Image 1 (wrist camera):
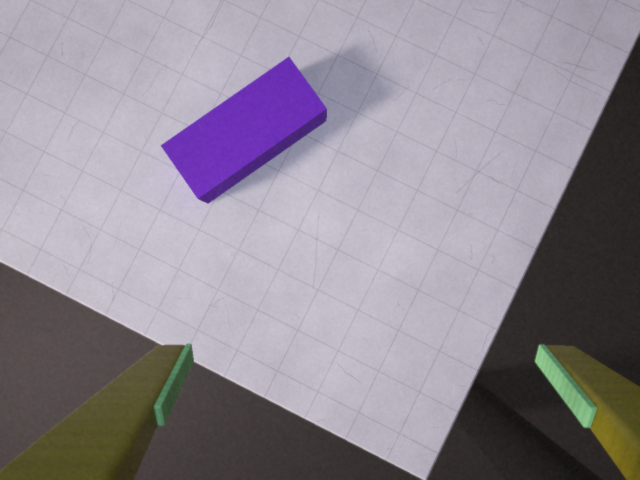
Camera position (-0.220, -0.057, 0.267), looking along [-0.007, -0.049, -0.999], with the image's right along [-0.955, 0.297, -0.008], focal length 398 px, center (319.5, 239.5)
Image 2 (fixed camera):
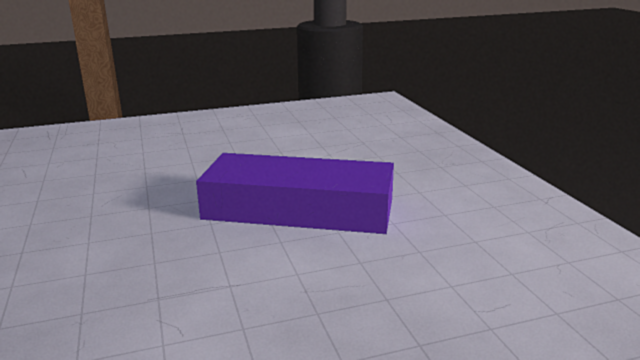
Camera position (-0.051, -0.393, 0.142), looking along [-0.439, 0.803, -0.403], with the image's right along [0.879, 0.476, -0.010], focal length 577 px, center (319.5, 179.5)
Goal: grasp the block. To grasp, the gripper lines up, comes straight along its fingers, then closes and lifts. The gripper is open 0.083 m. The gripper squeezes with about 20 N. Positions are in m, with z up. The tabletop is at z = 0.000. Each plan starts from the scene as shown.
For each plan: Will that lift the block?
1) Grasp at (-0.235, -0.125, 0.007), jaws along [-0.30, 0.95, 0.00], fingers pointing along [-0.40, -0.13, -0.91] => No.
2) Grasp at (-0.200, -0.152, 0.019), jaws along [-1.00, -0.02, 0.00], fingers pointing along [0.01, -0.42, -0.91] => No.
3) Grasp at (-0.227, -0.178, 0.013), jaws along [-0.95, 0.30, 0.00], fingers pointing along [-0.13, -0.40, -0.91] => No.
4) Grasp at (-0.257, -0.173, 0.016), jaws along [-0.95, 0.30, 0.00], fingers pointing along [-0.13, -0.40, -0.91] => No.
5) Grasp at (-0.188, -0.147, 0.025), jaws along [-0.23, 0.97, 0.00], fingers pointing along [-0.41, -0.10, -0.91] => No.
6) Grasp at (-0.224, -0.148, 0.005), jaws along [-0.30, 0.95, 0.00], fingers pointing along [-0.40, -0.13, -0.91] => Yes.
